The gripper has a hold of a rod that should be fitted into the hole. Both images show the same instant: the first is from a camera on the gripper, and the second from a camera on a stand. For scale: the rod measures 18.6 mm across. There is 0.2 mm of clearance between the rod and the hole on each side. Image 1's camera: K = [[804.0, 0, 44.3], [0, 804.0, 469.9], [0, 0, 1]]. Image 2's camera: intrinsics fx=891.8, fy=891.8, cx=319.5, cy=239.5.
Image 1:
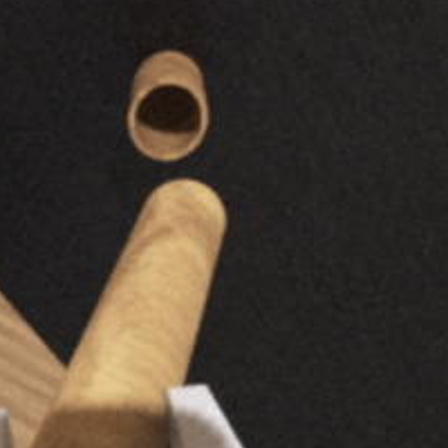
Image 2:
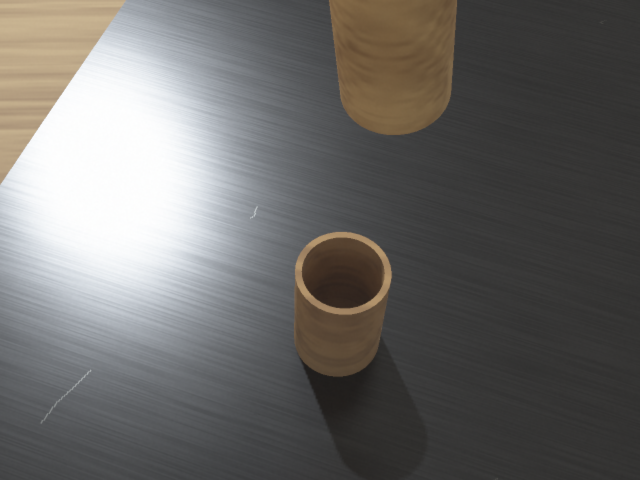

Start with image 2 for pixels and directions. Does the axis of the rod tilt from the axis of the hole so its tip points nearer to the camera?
no
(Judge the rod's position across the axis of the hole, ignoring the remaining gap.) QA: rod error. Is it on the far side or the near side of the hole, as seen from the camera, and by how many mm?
Near side, 1.4 mm
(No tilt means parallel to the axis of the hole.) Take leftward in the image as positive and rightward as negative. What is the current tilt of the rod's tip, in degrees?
-6°
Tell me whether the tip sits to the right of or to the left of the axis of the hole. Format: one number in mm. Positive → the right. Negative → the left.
5.6
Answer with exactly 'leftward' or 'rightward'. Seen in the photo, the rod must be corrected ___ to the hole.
leftward
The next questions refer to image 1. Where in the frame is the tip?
(183, 221)
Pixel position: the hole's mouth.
(167, 120)
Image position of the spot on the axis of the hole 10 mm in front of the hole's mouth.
(168, 130)
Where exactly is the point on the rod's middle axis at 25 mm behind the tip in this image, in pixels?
(164, 270)
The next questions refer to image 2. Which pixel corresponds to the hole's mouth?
(343, 272)
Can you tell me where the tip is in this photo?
(395, 88)
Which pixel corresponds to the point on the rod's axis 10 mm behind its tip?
(394, 50)
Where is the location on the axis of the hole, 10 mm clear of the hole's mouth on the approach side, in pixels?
(345, 248)
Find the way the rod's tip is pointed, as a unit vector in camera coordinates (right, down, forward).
[0.09, 0.45, 0.89]
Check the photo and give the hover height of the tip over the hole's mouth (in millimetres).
62.9
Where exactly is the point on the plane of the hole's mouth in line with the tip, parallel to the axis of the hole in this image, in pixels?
(367, 280)
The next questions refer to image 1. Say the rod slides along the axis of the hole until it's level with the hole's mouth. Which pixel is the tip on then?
(178, 137)
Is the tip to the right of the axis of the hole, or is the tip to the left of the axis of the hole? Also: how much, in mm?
2.8 mm right
